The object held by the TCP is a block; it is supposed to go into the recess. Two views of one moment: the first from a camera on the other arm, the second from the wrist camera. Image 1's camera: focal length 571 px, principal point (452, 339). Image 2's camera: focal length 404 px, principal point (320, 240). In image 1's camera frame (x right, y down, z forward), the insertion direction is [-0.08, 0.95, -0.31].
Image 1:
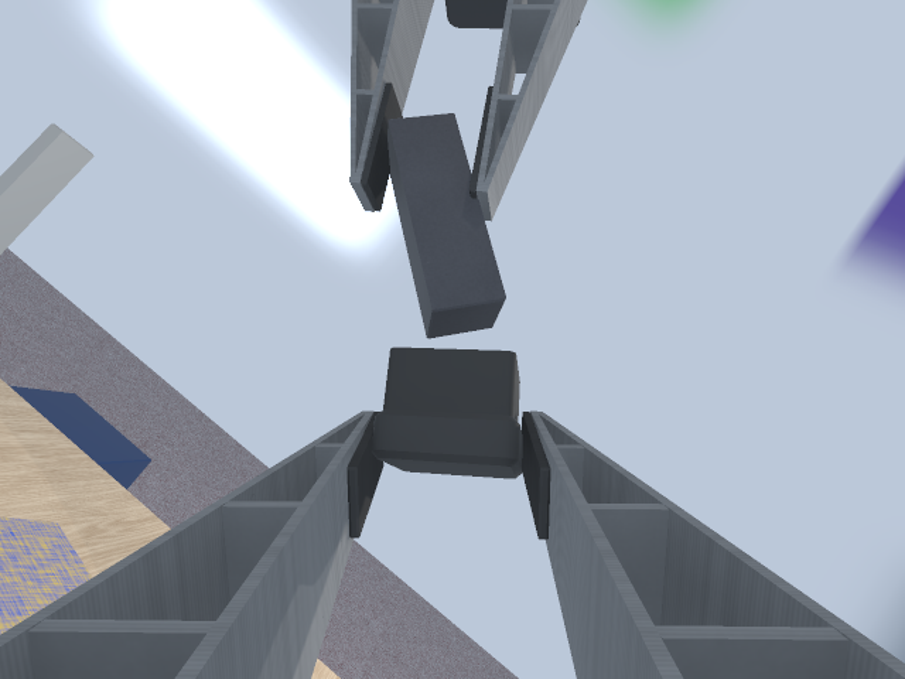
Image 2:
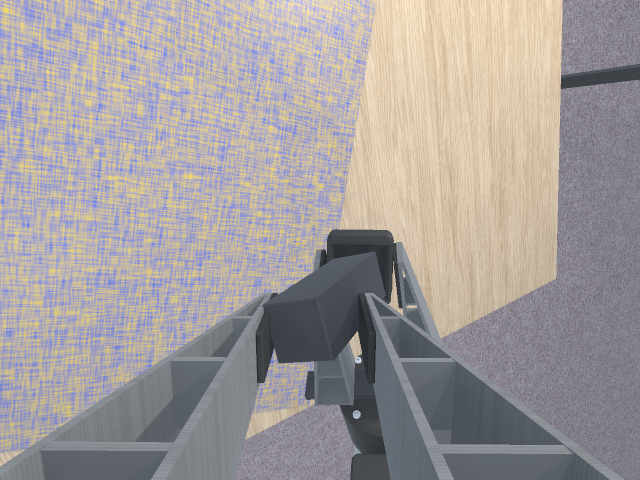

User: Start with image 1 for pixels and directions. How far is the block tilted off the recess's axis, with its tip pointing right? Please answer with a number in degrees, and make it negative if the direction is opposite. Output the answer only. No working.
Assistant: 17
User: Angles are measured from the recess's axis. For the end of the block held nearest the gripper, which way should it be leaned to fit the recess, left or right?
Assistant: right
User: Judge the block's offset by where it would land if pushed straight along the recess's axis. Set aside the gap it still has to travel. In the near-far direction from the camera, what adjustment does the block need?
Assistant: Move it nearer the camera.
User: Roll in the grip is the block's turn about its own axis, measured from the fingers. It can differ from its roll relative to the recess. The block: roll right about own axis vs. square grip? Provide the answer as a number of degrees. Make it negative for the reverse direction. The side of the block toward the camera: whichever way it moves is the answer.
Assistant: 15
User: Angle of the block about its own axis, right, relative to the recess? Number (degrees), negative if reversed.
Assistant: 15
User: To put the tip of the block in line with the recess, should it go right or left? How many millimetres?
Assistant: left, 1 mm
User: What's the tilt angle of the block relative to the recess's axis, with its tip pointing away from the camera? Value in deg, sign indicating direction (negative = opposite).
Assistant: -2
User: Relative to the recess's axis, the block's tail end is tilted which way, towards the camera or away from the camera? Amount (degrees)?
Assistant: away, 2 degrees
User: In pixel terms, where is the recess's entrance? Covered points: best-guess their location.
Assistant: (459, 366)
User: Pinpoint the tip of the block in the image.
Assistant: (465, 320)
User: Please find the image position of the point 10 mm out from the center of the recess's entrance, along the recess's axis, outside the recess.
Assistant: (462, 327)
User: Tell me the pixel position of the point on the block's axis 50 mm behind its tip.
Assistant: (423, 156)
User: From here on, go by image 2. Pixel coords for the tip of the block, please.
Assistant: (359, 276)
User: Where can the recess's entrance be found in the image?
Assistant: (359, 273)
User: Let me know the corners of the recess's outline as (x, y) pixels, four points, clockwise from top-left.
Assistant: (333, 247), (386, 248), (385, 298), (333, 297)
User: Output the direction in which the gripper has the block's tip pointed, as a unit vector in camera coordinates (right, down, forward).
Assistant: [0.40, -0.20, 0.90]
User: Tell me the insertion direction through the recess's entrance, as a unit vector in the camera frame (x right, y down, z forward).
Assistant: [0.11, -0.19, 0.98]
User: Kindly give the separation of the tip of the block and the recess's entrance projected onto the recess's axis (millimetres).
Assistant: 13 mm
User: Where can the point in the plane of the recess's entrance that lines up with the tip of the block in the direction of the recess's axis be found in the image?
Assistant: (359, 268)
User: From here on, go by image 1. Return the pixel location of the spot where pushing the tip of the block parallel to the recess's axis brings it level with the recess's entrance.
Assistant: (461, 369)
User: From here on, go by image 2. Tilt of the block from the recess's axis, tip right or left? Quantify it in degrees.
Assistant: right, 17 degrees
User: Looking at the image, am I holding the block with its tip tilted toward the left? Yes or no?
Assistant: No
